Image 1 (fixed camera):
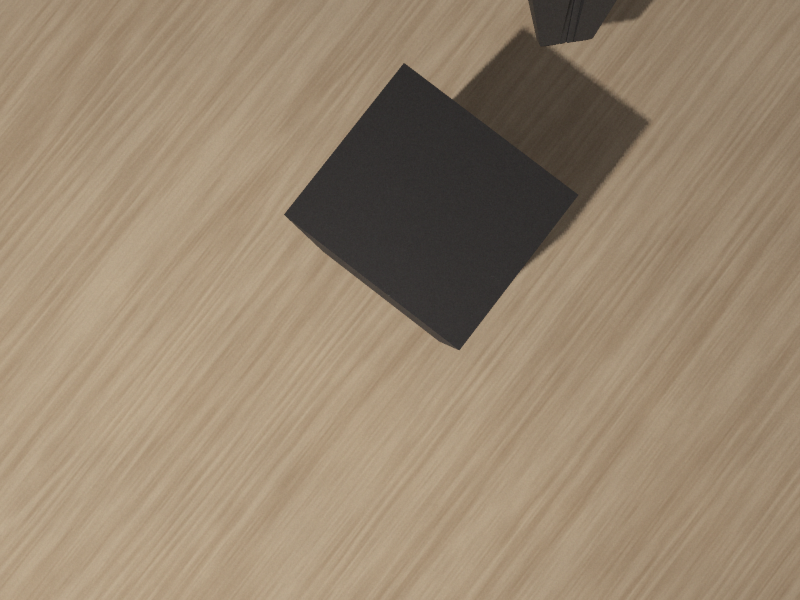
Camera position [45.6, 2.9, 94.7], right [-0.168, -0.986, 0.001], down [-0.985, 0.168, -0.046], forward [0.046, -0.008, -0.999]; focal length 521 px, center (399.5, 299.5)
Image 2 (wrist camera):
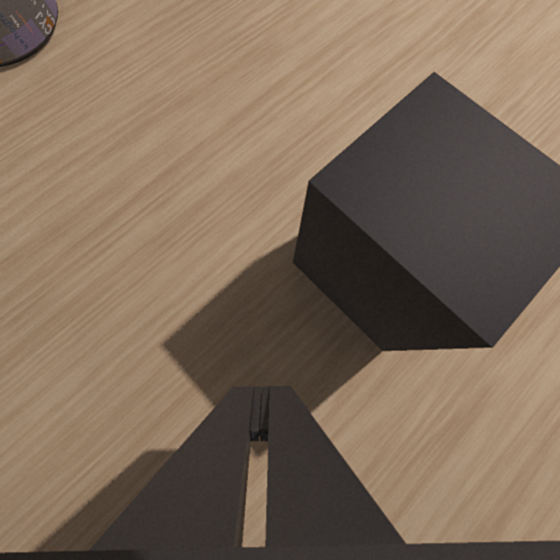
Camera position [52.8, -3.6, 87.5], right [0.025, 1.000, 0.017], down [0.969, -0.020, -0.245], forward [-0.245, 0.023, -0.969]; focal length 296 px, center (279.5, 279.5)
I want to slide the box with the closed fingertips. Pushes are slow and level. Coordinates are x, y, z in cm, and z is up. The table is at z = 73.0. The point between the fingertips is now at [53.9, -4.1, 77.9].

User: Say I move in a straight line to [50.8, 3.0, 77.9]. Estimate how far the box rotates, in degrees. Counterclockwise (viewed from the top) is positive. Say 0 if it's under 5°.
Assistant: 37

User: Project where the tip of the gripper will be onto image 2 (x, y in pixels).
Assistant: [472, 287]
